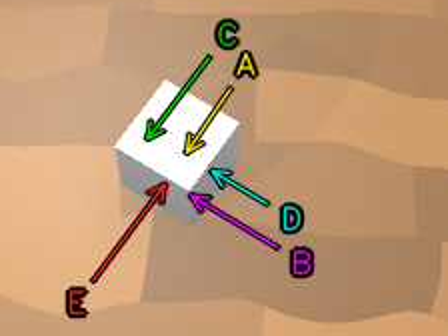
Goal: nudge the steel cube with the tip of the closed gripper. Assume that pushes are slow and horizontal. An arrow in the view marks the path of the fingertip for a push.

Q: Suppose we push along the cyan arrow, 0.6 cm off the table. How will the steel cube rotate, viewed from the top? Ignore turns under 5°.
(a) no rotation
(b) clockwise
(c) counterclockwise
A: c
